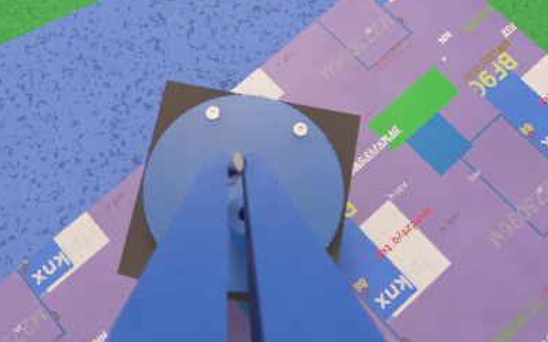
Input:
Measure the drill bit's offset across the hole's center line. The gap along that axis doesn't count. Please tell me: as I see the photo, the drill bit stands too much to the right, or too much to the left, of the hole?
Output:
Too much to the left
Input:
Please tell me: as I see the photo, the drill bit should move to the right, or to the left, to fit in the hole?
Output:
To the right
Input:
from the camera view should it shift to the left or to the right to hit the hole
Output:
to the right
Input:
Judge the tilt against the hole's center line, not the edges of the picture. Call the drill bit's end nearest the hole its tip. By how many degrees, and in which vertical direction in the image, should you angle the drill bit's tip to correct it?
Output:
9° down
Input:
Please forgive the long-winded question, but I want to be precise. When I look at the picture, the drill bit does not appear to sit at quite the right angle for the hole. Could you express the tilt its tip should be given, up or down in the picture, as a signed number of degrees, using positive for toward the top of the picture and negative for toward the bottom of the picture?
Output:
-9°
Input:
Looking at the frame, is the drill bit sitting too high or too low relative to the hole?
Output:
Too high
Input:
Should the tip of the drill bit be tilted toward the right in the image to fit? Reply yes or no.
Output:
yes
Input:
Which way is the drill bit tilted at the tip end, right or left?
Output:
Left
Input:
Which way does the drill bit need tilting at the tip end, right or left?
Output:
Right
